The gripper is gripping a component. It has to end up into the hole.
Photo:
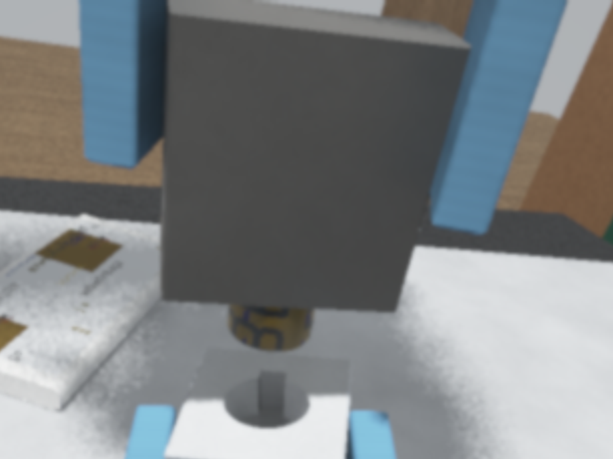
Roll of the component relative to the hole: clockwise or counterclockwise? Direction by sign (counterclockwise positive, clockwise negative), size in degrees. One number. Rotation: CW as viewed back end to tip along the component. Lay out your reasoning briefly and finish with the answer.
Across its tip, its midline runs from (229, 328) to (307, 331)
Matched to the hole, that would run from (229, 322) to (307, 337)
So it's rolled about 15° counterclockwise
Final answer: 15
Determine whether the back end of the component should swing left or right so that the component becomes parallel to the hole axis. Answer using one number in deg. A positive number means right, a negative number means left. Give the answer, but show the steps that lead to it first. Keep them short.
Tip at (268, 329)
30 mm back along its center line: (300, 123)
If it were straight, that would be at (274, 120)
The difference has a component of 25.8 px right
At about 7.93 px/mm, that's 25.8 / 7.93 = 3.3 mm
Its back end leans asin(3.3 / 30) = 6° that way, so its tip points left
Final answer: -6
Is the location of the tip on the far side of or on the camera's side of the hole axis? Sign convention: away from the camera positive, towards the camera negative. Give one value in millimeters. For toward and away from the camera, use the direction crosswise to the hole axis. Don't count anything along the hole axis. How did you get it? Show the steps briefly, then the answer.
Tip at (268, 329), hole at (266, 402)
Gap along the axis ≈ 12.1 mm
Pushed straight in, it lands at (266, 394)
Its miss has a component of 7.8 px away from the camera
Scale that way ≈ 3.56 px/mm
Offset = 7.8 / 3.56 = 2.2 mm
Final answer: 2.2
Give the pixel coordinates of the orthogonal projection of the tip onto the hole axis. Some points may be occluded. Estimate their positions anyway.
(268, 337)
